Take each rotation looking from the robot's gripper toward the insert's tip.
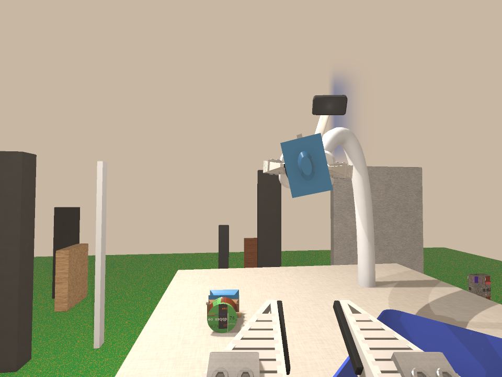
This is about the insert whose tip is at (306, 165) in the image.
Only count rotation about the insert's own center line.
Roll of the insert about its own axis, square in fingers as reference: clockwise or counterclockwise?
Clockwise
